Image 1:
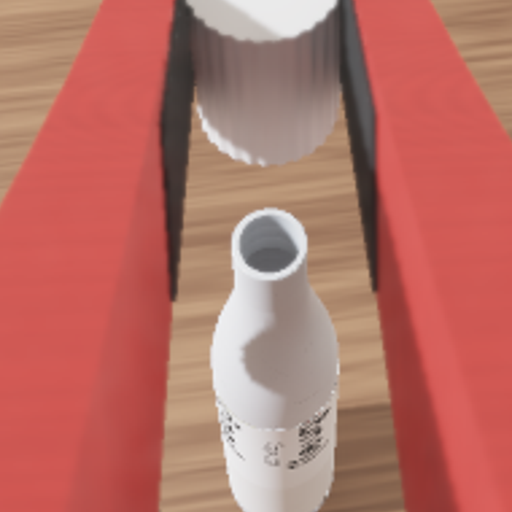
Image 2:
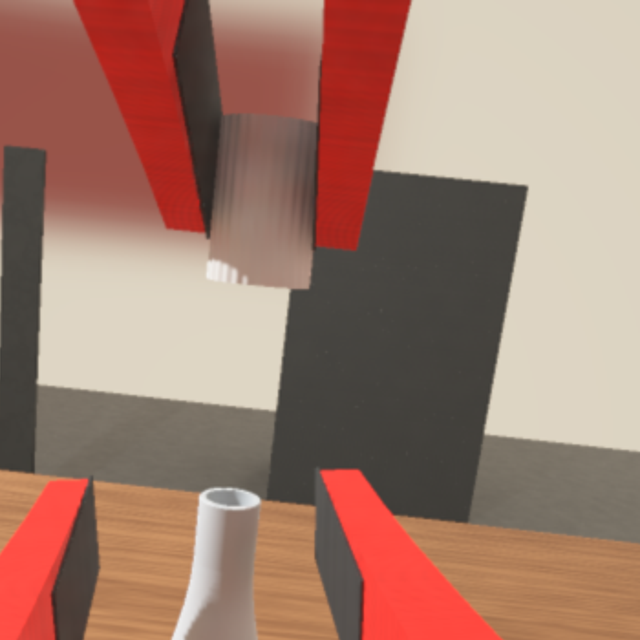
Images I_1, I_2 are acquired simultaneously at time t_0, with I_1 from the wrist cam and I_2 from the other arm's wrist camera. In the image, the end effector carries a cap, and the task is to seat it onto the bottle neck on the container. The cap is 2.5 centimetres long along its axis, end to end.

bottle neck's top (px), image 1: (269, 243)
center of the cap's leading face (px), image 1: (269, 103)
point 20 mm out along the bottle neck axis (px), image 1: (266, 177)
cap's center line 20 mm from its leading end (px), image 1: (264, 5)
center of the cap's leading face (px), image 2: (257, 283)
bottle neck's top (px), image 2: (230, 497)
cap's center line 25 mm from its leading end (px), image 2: (273, 124)
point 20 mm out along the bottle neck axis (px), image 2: (241, 387)
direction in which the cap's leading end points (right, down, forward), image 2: [-0.10, 0.97, 0.23]
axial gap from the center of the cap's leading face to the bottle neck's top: 37.7 mm
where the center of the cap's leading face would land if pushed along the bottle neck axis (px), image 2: (235, 497)
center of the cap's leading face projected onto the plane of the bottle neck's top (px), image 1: (275, 238)
